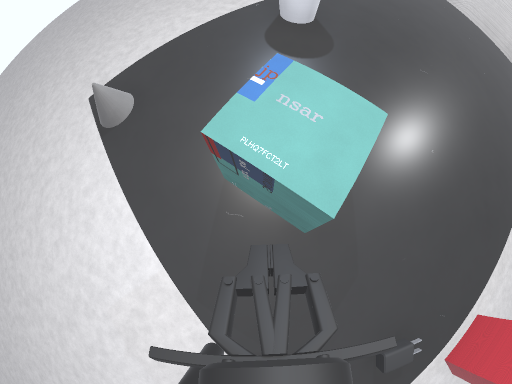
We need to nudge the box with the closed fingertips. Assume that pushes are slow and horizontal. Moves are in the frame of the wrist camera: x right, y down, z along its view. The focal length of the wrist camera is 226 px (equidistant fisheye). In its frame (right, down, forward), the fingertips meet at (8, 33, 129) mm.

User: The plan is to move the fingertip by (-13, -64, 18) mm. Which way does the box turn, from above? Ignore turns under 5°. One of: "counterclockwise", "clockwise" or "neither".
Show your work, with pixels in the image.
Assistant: The push goes from (269, 249) to (247, 145).
In the image, it goes mostly up.
The center of mass is at (294, 149). Projected to the push's height, it's at (299, 131).
The push's line passes left of the center of mass.
Pushing up, left of the center of mass, turns it clockwise.
Answer: clockwise

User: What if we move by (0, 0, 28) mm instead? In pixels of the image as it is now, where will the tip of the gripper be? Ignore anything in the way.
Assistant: (267, 239)

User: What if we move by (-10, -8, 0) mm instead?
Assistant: (252, 235)
